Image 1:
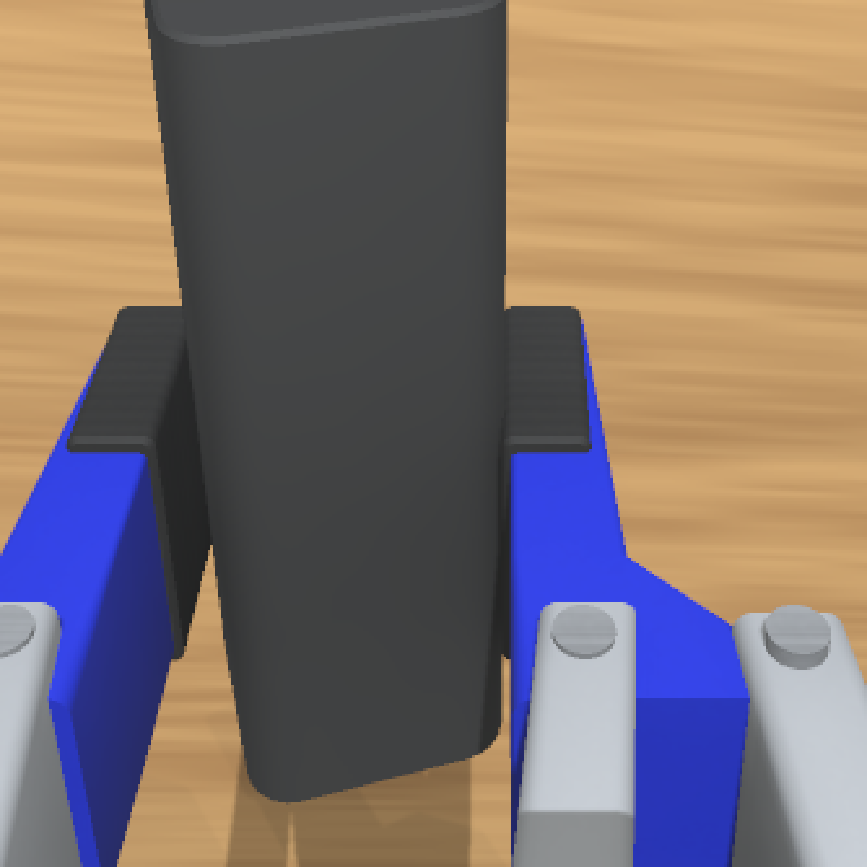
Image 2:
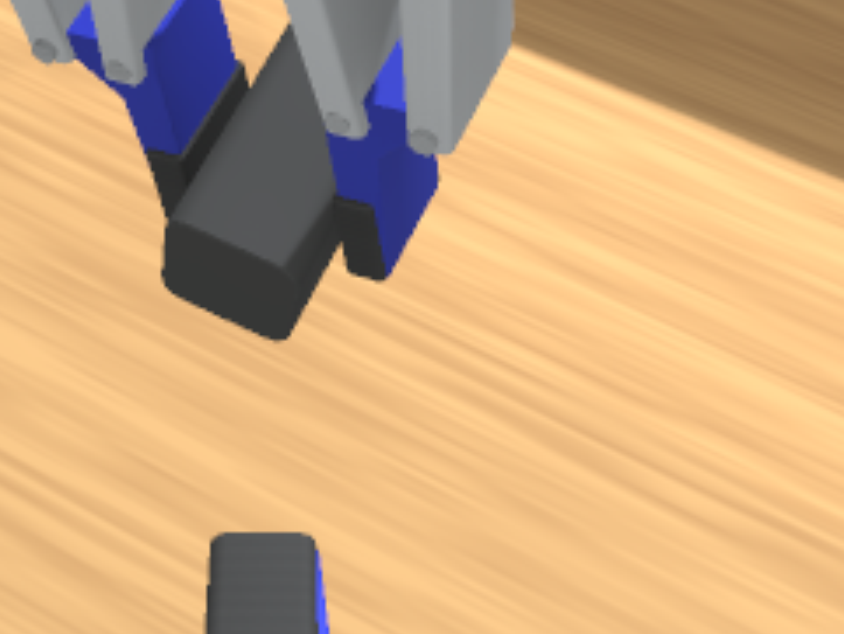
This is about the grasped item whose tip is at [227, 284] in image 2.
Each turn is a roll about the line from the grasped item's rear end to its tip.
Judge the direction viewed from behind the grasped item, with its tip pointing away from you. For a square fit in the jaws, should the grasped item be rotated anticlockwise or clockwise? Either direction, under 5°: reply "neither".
Clockwise

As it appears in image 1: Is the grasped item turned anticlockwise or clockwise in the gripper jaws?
Anticlockwise
